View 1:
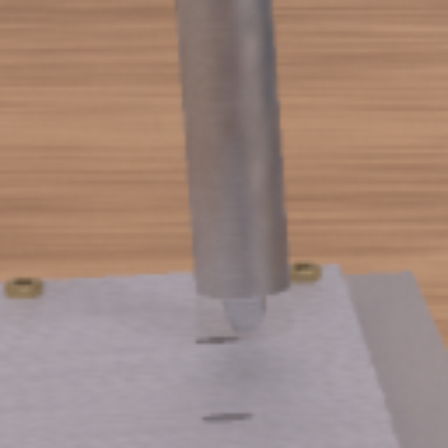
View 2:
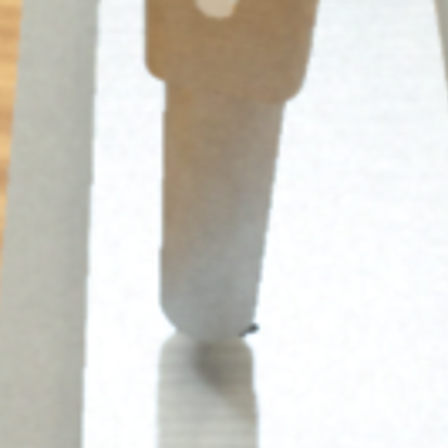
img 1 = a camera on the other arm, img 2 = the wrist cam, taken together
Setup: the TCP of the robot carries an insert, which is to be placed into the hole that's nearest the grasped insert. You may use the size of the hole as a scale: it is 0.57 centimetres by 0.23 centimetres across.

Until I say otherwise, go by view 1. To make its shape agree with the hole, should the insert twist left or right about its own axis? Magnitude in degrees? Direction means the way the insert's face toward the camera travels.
13° right
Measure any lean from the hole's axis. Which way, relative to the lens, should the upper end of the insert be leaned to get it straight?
Toward the lens
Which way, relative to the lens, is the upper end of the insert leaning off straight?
Away from the lens
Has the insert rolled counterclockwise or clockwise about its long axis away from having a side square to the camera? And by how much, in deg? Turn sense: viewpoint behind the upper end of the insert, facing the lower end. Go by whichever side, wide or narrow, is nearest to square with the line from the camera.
Can't tell exactly from this view: probably between 37° clockwise and 1° counterclockwise. I'd look again from closer, or from another side.
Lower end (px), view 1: (246, 330)
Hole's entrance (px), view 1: (216, 340)
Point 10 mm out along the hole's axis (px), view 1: (214, 261)
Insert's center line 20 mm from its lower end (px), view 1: (235, 169)
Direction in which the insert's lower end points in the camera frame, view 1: [0.04, 0.98, 0.17]
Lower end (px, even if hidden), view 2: (206, 325)
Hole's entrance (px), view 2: (236, 328)
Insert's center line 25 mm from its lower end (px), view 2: (215, 210)
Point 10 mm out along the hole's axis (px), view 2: (238, 280)
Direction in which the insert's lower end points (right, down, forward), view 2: [-0.02, 0.57, 0.82]
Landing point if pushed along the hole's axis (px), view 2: (206, 329)
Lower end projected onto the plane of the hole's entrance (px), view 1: (246, 338)
